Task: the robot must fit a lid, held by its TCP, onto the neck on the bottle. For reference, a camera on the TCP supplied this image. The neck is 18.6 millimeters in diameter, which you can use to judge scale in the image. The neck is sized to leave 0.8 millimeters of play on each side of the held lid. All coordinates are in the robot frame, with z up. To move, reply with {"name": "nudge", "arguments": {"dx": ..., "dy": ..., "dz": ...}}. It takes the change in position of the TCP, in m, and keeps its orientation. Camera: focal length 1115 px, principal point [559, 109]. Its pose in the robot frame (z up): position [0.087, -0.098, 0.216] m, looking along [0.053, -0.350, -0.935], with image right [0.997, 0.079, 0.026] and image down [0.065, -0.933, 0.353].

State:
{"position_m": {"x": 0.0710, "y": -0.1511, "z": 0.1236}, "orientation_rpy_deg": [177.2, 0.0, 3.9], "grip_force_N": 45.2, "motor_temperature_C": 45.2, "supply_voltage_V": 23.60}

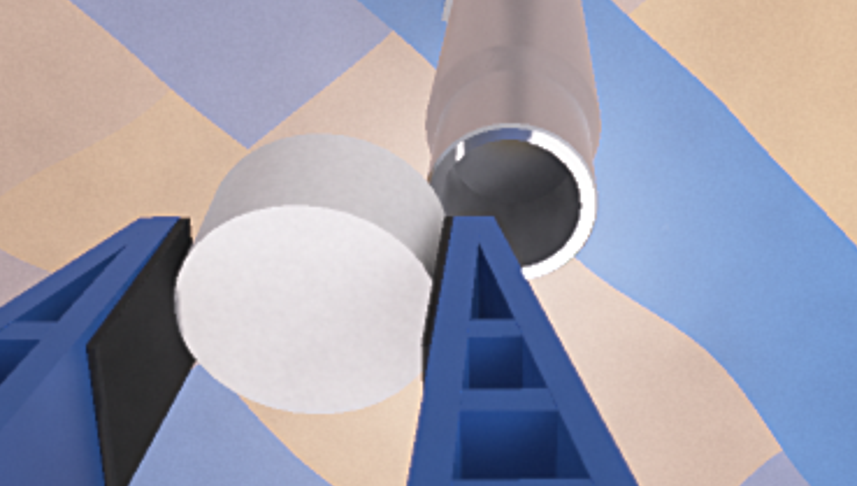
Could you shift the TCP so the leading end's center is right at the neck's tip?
{"name": "nudge", "arguments": {"dx": 0.0175, "dy": -0.0002, "dz": -0.0093}}
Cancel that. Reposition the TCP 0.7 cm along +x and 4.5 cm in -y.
{"name": "nudge", "arguments": {"dx": 0.0070, "dy": -0.0450, "dz": 0.0000}}
